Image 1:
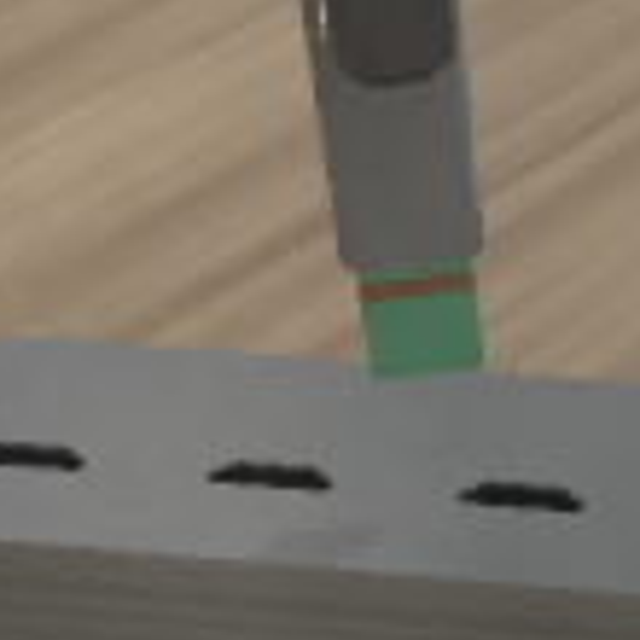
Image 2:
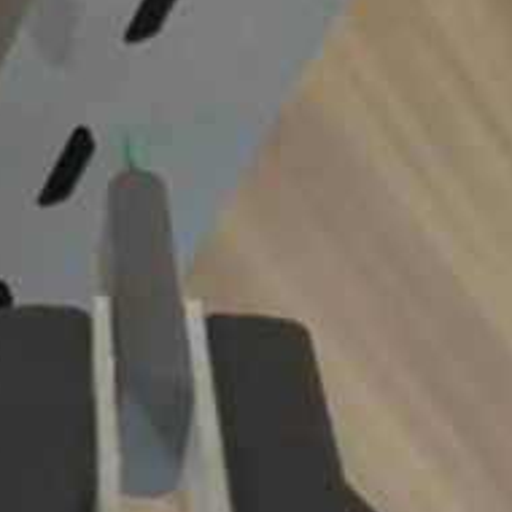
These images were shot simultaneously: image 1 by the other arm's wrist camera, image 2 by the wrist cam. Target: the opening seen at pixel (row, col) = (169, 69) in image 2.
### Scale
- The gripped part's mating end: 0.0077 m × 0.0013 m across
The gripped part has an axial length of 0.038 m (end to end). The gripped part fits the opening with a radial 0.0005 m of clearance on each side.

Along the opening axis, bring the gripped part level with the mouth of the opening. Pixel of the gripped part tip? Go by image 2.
(116, 116)

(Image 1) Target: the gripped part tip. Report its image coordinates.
(427, 368)

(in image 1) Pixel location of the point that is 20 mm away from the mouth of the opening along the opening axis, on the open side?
(508, 229)

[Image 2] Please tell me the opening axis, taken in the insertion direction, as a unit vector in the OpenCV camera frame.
[0.00, -0.53, 0.85]

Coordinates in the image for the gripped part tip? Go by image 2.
(127, 166)

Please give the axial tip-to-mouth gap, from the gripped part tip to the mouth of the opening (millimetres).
8.4

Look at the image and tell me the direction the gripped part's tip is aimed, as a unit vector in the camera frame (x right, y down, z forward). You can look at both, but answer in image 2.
[0.08, -0.48, 0.87]

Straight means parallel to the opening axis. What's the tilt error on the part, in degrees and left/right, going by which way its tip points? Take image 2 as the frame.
4° right

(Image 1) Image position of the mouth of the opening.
(522, 495)

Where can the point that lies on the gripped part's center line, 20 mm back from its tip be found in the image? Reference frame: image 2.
(137, 294)

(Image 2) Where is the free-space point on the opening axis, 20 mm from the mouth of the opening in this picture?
(90, 299)

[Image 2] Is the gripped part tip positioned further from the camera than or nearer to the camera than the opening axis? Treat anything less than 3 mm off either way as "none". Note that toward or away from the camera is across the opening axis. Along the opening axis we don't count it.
nearer

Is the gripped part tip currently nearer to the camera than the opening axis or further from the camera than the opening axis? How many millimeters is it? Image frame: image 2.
4.4 mm nearer

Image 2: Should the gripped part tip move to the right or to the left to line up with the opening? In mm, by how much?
4.9 mm left

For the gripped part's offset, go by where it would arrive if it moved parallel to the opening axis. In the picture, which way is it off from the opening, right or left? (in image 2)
right

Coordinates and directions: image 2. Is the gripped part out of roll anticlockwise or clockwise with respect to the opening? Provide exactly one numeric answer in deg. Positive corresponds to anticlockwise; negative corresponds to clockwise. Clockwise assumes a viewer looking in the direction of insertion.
18

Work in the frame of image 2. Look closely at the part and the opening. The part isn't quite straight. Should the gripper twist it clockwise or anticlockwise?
clockwise

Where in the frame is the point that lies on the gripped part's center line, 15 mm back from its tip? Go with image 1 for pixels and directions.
(401, 171)

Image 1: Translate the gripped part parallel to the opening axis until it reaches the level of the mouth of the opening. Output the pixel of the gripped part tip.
(435, 475)

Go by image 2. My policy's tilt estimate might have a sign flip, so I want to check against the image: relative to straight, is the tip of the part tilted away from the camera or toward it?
The tip is tilted away from the camera.

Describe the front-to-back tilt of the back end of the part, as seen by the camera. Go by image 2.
Leaning toward the camera

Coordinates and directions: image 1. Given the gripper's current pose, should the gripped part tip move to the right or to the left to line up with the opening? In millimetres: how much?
5.9 mm right
